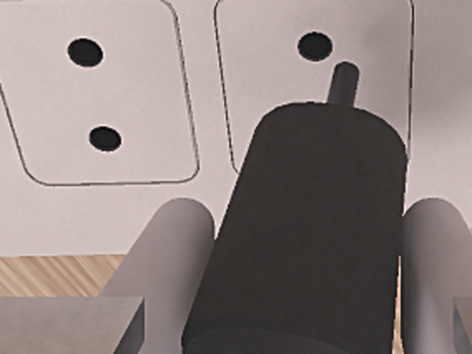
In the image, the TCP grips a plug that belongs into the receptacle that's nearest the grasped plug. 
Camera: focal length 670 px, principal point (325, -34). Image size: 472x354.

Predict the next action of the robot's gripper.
Swing the plug's rear end 9° right and 4° closer to the camera, pivoting on its tip. Shift the plug 5 mm left and 1 mm closer to the camera. Then guide it straight in.

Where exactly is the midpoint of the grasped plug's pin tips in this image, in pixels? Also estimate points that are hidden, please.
(346, 113)

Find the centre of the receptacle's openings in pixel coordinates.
(317, 91)

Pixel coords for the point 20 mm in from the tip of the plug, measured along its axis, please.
(327, 207)

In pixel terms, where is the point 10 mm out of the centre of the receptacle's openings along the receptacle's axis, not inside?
(316, 129)

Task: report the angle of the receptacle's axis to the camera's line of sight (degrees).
37

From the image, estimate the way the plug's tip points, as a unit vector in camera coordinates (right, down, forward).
[0.16, -0.50, 0.85]

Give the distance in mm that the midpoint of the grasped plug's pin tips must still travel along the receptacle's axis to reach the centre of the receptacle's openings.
4 mm

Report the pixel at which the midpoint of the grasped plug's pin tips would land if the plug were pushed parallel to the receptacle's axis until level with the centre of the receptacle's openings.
(345, 97)

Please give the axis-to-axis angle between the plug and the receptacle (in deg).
10
